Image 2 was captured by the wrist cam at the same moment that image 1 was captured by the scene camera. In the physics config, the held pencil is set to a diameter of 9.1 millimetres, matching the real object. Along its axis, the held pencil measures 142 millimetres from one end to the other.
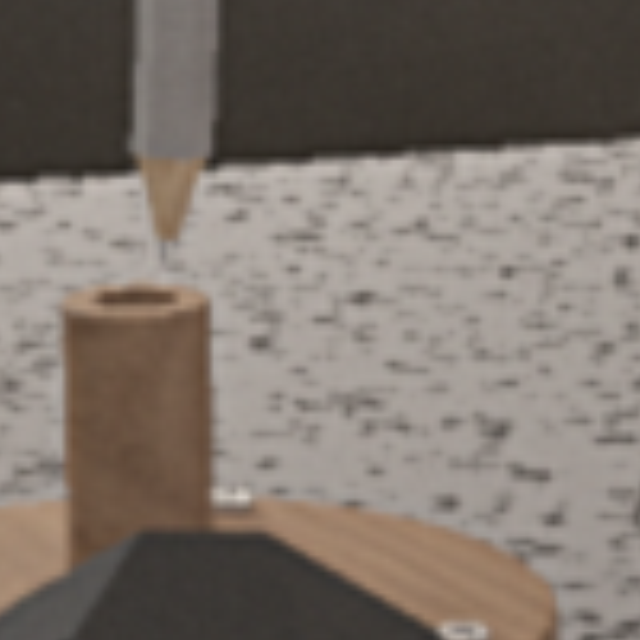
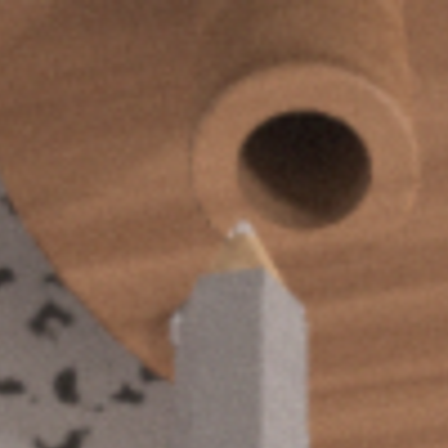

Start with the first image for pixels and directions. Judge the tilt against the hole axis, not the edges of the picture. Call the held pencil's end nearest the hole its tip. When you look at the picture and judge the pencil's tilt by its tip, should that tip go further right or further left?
The tip should go further right.

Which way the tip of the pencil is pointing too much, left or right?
It points too much to the left.

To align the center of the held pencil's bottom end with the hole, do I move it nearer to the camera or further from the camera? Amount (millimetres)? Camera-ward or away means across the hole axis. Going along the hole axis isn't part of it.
Further, 4 mm

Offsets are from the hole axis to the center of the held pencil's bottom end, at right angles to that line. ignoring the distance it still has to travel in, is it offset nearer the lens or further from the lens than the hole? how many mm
nearer the lens, 4 mm

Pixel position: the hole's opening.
x=136, y=298

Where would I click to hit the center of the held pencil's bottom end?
x=166, y=267

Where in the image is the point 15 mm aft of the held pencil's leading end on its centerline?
x=172, y=139

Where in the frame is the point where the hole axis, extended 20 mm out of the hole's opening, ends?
x=132, y=130

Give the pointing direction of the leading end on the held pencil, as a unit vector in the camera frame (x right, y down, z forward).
[-0.04, 0.99, 0.16]

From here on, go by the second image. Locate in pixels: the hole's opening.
x=303, y=170

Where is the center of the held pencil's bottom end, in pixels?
x=242, y=226

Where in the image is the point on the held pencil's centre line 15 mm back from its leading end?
x=240, y=330

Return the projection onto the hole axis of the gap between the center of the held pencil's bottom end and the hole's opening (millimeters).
5 mm

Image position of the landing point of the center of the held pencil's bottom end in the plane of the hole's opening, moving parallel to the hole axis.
x=243, y=201

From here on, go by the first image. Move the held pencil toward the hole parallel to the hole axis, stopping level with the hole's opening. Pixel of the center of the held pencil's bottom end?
x=167, y=305
